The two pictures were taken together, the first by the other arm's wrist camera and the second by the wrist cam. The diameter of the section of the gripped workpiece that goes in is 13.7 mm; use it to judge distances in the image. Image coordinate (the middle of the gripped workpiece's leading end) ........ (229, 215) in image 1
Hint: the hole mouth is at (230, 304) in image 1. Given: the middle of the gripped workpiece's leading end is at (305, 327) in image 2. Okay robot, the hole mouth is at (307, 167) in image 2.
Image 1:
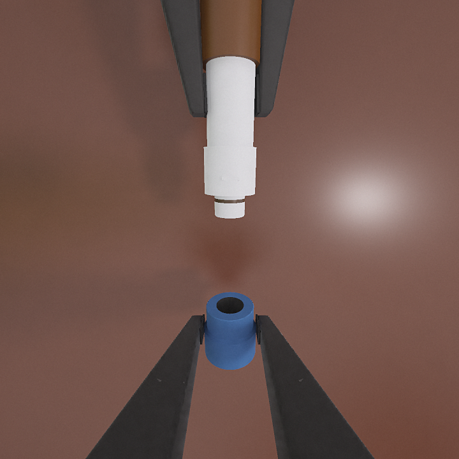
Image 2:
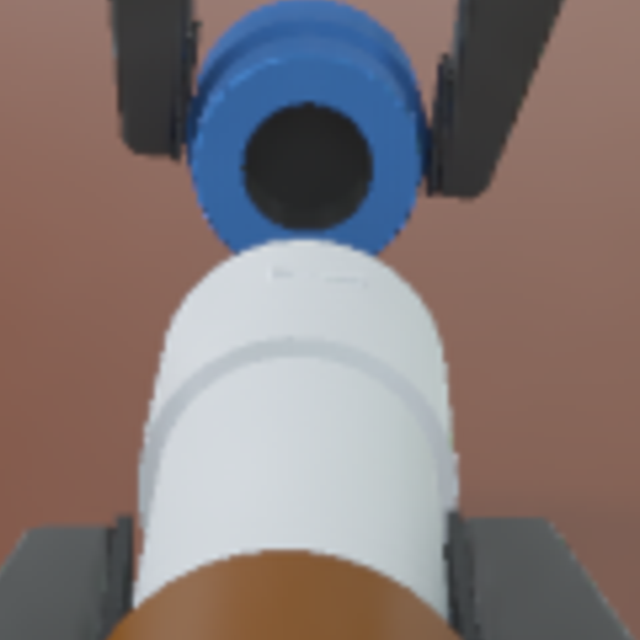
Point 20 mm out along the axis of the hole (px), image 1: (229, 270)
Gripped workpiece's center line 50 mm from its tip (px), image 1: (230, 95)
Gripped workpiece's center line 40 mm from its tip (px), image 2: (293, 562)
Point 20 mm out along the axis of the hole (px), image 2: (307, 217)
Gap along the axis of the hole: 47.1 mm
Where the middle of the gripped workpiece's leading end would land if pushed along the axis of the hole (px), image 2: (305, 187)
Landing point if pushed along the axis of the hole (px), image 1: (229, 302)

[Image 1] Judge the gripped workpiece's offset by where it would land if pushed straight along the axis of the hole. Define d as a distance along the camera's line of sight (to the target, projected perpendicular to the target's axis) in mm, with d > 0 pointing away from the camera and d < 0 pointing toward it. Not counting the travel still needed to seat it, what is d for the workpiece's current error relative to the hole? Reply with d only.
2.1

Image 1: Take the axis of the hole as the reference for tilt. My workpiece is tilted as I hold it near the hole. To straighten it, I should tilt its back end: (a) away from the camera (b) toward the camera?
b

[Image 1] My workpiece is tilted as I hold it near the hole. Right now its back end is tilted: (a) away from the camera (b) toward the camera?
a
